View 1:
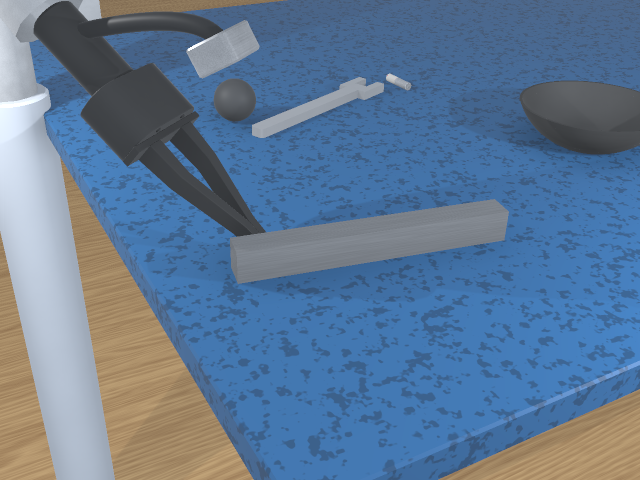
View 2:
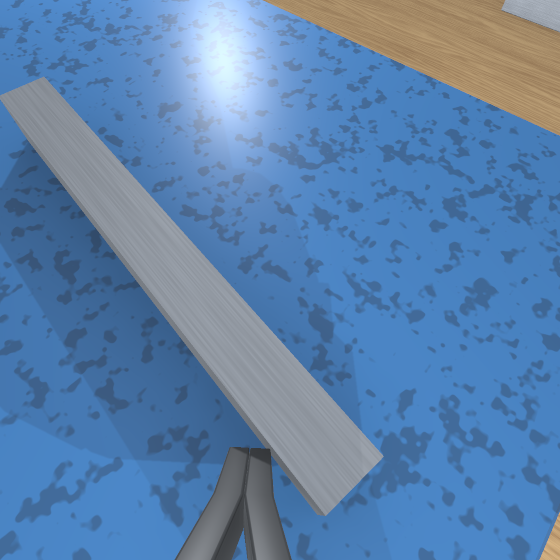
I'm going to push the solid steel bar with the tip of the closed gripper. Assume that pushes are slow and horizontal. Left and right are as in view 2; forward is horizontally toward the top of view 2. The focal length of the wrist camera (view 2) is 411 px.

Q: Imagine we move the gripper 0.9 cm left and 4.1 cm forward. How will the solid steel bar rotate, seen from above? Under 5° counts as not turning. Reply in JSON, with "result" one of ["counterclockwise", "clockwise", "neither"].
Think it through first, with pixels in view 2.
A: The push goes from [249, 465] to [231, 349].
In view 2, it goes mostly up.
The center of mass is at [153, 251].
The push's line passes right of the center of mass.
Pushing up, right of the center of mass, turns it counterclockwise.
Answer: {"result": "counterclockwise"}
